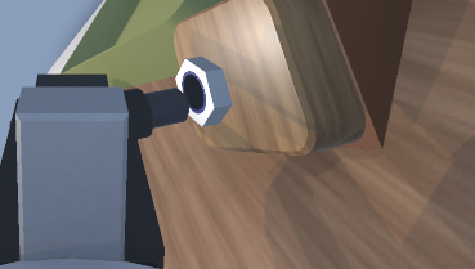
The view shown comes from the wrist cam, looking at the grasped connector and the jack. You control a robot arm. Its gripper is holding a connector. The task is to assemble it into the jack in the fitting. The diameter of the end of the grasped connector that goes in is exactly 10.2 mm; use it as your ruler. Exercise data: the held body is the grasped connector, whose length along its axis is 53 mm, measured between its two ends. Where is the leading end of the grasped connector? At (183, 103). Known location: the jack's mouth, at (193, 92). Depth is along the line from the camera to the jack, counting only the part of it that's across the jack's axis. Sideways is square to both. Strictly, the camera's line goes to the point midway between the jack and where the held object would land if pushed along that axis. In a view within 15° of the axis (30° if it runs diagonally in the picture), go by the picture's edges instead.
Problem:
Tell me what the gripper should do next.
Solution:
Tilt the connector's tail end 2° toward the camera, pivoting on its tip. Move the connector 3 mm up in the image and 5 mm toward the camera. Then slide it straight in.
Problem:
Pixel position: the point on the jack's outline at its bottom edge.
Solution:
(198, 110)
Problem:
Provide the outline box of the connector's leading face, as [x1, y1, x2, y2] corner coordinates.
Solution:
[177, 91, 189, 115]
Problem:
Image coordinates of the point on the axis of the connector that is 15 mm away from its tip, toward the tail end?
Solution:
(138, 112)
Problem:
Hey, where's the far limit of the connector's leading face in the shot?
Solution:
(177, 104)
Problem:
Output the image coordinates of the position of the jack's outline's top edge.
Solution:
(188, 74)
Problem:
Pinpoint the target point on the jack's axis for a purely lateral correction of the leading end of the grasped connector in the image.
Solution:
(188, 92)
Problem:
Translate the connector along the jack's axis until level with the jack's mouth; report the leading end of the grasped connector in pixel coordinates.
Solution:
(188, 102)
